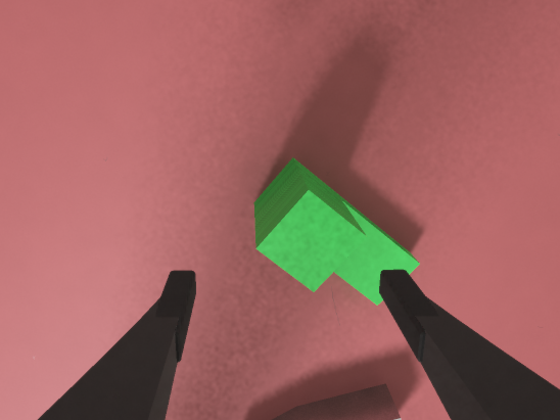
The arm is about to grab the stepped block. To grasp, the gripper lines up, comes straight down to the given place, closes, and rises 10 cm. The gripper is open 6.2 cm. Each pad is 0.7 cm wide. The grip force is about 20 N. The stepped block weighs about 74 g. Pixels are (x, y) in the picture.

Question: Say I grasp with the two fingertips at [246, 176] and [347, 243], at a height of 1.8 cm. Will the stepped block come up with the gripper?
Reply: Yes.
